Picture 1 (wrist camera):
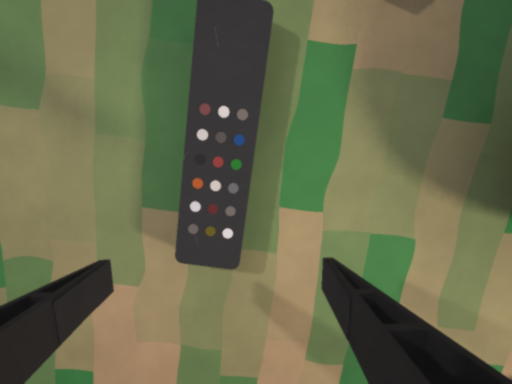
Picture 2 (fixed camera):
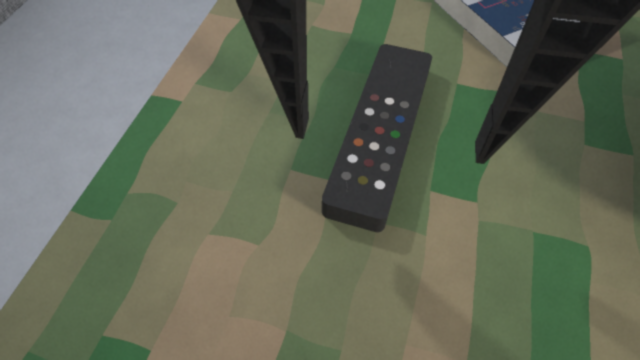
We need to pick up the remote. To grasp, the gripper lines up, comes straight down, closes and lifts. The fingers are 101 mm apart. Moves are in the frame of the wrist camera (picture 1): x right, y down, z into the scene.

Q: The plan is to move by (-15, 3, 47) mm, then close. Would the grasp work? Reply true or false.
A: false

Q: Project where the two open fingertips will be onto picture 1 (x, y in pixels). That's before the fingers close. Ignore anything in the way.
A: (132, 255) and (280, 253)

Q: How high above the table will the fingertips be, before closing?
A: 23 mm

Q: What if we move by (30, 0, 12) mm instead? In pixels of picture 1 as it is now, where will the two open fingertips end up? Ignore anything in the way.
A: (182, 267) and (371, 265)

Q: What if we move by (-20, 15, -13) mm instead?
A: (47, 322) and (284, 319)
